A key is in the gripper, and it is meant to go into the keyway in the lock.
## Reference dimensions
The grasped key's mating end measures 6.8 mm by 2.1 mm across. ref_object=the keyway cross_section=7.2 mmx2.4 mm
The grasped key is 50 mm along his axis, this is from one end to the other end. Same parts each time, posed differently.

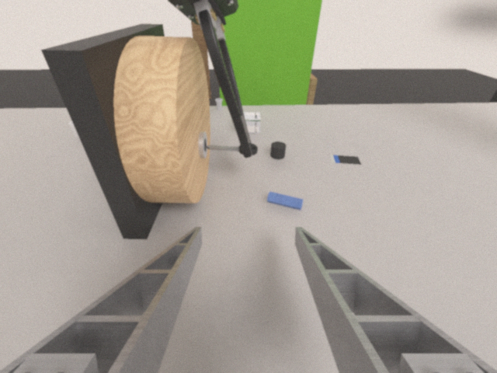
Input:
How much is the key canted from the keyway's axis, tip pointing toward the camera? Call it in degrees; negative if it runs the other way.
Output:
0
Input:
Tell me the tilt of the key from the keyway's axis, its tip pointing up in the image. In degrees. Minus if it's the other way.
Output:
2
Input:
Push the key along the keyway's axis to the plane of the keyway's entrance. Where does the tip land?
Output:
(205, 146)

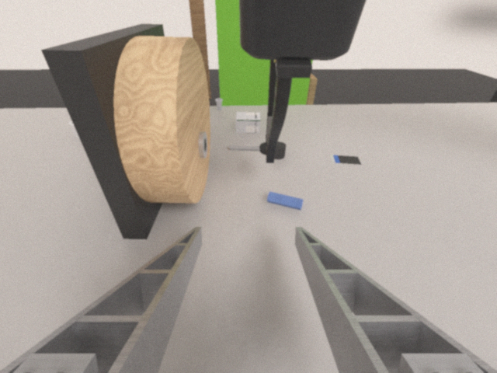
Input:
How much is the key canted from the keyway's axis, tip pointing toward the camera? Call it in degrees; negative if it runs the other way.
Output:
1
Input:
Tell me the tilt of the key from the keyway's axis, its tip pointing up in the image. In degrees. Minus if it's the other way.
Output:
1
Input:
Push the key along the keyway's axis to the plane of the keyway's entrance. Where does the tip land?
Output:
(205, 146)

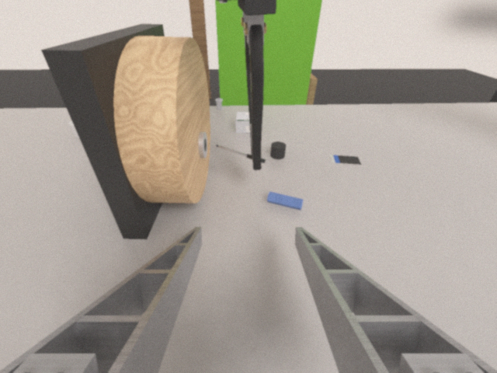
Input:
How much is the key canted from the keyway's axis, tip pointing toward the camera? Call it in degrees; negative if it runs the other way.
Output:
-8
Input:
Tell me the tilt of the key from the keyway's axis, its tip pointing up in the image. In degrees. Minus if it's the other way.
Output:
17
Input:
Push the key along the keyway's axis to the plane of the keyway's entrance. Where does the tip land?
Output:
(205, 145)

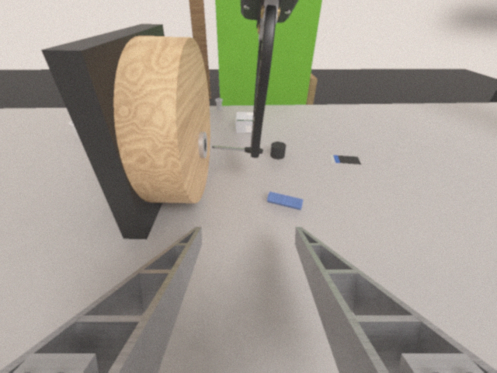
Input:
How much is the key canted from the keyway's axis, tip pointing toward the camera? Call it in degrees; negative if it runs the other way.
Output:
2
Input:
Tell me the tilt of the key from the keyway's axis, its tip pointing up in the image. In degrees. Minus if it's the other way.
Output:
4
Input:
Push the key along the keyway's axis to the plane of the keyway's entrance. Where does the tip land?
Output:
(205, 146)

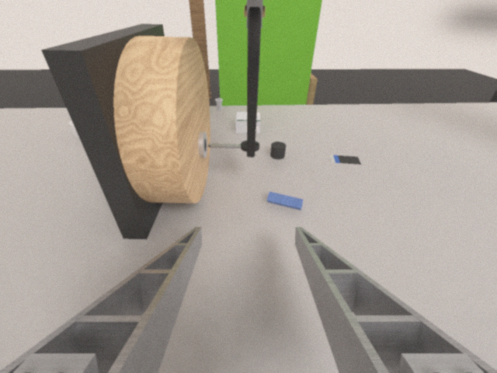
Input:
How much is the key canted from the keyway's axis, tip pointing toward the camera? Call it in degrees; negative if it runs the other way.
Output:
0
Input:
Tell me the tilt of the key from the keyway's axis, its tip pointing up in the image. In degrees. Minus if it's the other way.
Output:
0
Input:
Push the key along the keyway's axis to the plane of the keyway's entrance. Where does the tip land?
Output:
(205, 145)

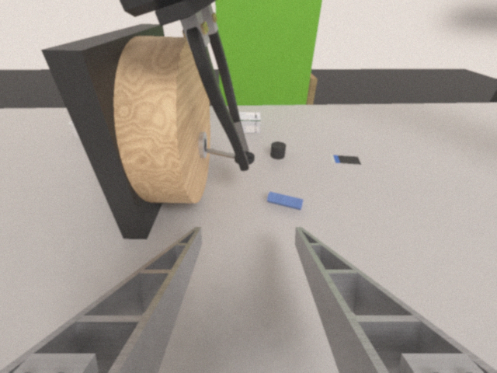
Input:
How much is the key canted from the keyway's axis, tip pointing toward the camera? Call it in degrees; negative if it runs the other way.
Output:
-18
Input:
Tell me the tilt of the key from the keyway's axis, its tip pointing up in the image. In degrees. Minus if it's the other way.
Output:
10
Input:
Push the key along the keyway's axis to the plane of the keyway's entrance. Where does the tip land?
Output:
(205, 149)

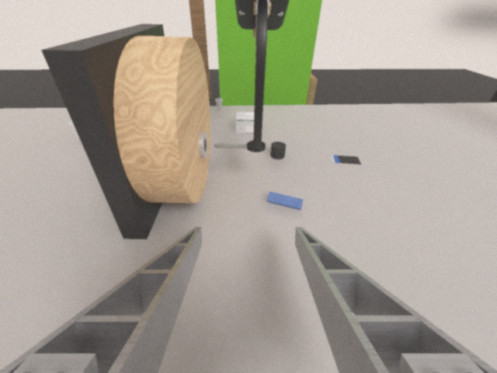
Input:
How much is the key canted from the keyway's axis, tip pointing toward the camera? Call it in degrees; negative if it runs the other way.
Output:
0
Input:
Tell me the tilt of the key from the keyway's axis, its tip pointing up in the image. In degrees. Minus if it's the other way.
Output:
0
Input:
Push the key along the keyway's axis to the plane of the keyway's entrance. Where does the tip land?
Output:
(205, 145)

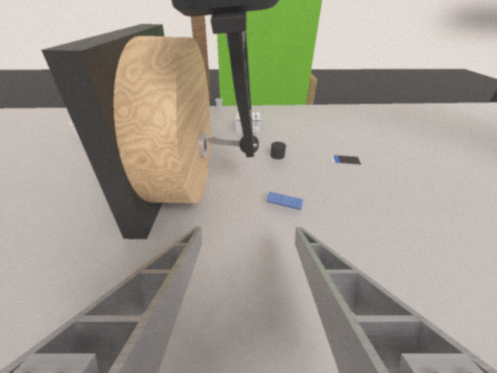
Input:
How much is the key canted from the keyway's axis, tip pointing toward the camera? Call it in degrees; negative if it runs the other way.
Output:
-4
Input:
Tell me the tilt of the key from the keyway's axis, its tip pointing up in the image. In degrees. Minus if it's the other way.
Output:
6
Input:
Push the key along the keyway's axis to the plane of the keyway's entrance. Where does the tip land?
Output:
(204, 139)
